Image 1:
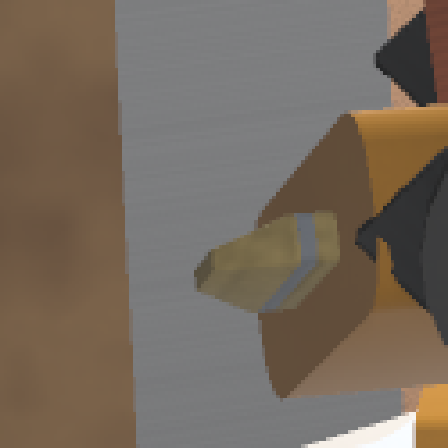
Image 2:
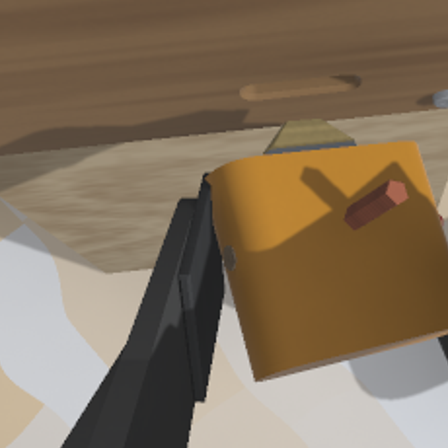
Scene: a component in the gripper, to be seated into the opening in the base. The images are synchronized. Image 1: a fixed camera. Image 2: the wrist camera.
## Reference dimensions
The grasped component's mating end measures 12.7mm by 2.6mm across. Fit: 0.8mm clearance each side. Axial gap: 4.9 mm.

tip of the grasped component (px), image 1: [204, 270]
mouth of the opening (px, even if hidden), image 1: [108, 292]
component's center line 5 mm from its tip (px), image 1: [300, 262]
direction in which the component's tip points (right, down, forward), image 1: [-0.96, 0.07, -0.27]
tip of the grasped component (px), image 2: [302, 121]
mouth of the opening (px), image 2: [300, 87]
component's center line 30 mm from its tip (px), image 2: [368, 351]
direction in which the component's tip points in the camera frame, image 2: [-0.27, -0.94, 0.18]
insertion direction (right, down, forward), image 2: [-0.11, -0.97, 0.22]
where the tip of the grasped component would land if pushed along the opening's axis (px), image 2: [298, 85]
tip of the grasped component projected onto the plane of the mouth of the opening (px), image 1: [107, 276]
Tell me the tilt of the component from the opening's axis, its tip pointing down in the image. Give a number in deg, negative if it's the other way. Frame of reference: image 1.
1
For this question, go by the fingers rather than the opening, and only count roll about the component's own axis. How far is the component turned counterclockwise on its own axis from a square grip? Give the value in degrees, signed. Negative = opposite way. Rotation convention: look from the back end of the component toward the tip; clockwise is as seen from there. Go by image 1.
-31
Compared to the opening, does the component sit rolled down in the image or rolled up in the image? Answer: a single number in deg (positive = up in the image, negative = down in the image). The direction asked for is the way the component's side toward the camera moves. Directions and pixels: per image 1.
30
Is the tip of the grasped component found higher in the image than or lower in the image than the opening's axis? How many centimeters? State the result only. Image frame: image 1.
higher, 0.08 cm
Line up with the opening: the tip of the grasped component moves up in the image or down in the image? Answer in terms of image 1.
down
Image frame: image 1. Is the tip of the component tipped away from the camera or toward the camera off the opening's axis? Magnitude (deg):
toward, 10°
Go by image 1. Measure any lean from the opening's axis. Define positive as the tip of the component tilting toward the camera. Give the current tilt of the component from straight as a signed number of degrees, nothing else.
10
